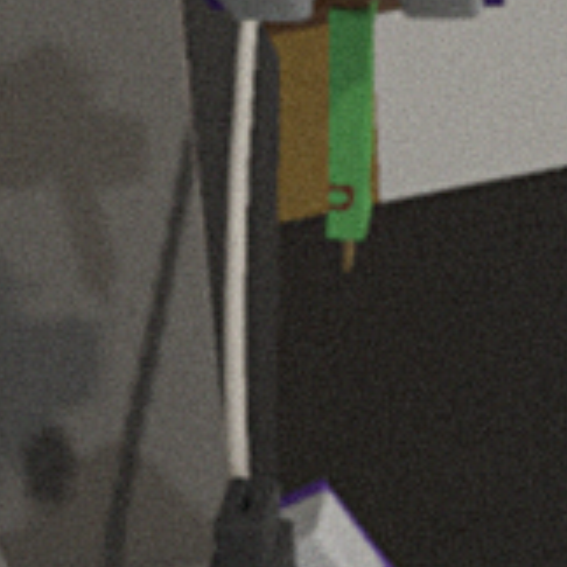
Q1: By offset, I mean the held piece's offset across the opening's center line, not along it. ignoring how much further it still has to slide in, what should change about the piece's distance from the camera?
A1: make it closer
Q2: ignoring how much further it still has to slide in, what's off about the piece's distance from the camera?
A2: it's too far
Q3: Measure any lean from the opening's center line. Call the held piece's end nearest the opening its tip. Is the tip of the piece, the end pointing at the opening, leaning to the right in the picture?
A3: No
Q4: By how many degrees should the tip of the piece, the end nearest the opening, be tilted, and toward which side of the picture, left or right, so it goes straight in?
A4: 3° to the right
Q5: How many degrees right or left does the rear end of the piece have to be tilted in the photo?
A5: 3° left.
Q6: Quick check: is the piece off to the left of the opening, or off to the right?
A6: It's off to the right.
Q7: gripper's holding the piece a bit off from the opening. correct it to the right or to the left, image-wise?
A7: to the left
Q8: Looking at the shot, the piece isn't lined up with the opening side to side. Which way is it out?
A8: Right
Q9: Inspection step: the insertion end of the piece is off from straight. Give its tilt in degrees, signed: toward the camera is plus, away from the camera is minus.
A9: -6°
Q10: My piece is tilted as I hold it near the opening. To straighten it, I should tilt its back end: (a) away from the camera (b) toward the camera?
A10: a
